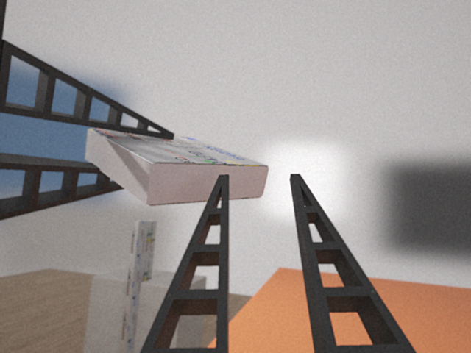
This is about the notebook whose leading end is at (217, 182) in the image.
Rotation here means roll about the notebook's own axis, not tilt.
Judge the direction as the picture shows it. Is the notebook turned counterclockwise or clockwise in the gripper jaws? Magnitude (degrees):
counterclockwise, 4°
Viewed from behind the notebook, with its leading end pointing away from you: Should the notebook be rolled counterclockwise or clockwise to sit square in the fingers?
counterclockwise
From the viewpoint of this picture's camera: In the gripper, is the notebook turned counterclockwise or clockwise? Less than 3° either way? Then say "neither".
counterclockwise
